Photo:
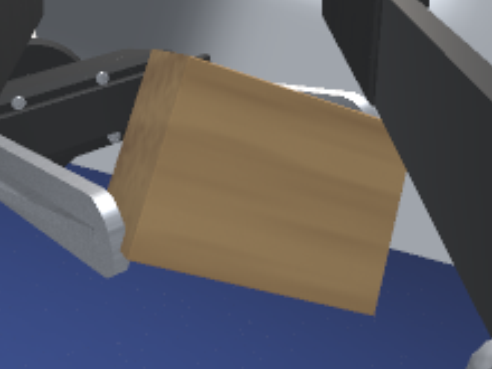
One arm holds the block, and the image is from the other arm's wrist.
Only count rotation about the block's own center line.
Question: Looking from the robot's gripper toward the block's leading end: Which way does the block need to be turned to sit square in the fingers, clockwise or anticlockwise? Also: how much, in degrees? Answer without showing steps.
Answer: 31.0 degrees clockwise

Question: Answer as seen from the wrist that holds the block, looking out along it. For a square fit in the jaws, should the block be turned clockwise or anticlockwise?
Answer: Clockwise

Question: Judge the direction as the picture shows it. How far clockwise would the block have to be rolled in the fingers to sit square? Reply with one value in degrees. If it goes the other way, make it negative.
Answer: -31.0
